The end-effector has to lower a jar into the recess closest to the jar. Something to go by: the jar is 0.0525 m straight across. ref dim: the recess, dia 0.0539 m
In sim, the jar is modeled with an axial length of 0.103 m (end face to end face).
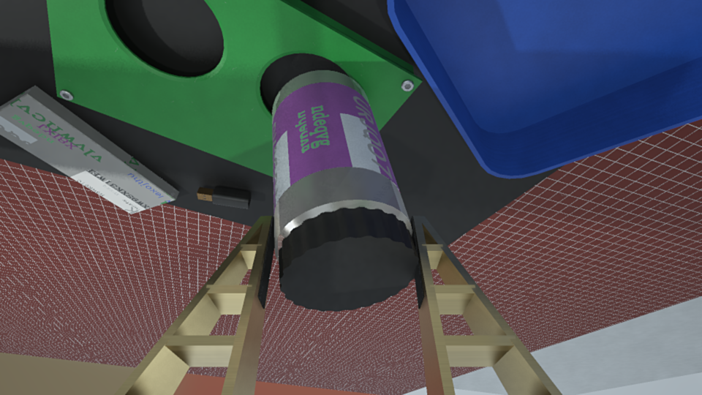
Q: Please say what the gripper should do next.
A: Swing the jar's tail end 10° left and 8° to the far side, pivoting on its leading end. Shift the jar 8.5 mm left. Then slide it straight in.
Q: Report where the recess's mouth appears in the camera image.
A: [308, 98]
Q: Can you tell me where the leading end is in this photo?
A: [321, 113]
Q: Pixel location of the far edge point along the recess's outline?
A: [303, 133]
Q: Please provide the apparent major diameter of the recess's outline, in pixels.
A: 98 px
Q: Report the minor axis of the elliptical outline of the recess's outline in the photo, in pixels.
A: 78 px
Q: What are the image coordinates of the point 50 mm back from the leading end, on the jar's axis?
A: [332, 176]
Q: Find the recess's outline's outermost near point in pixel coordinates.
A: [314, 55]
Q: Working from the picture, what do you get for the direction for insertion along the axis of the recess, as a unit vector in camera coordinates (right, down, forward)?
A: [0.05, -0.80, 0.60]
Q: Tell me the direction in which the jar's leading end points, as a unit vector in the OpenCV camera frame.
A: [-0.16, -0.73, 0.67]
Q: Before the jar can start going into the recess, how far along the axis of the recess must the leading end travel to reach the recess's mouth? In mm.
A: 9.7 mm
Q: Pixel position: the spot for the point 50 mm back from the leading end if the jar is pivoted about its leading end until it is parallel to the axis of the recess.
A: [311, 184]
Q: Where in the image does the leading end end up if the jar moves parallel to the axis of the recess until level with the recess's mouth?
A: [323, 102]
